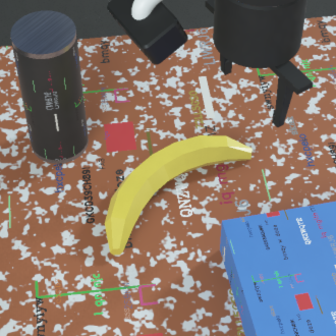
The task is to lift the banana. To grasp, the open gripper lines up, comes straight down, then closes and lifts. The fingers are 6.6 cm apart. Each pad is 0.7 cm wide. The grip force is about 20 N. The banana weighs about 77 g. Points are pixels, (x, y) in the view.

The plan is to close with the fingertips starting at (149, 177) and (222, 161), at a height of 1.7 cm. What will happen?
A finger hits the banana on the way in.
